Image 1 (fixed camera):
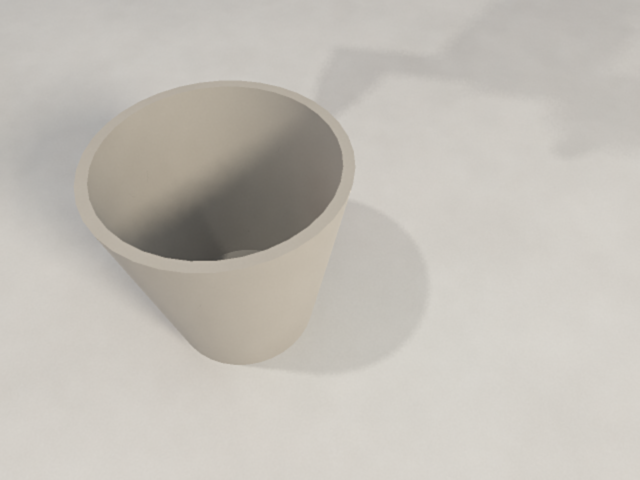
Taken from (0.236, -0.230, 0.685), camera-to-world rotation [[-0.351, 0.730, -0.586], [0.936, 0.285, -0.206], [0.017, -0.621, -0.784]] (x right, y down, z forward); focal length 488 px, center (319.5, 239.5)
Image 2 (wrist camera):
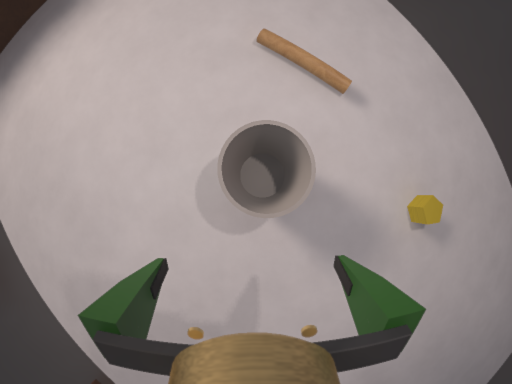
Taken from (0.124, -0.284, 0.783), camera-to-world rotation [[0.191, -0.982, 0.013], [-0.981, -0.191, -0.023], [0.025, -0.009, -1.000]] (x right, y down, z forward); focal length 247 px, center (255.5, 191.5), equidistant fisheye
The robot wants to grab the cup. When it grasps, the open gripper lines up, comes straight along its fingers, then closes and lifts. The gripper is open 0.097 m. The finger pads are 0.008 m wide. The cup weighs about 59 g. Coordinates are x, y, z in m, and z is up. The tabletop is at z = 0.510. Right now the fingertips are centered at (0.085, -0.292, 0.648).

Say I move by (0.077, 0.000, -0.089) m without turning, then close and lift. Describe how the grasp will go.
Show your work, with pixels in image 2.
Open fingertips: (213, 155) and (317, 155)
Their height above the table: 0.048 m
Way in: clear.
The fingers overlap it by 0.034 m from their tips.
Width at the pads: 0.076 m
Once gripped, the pads press on it about 5° from head-on.
Weight: about 59 g
Center of mass: (264, 172)
The pads can hold that.
Answer: It's held firmly, and lifts cleanly.
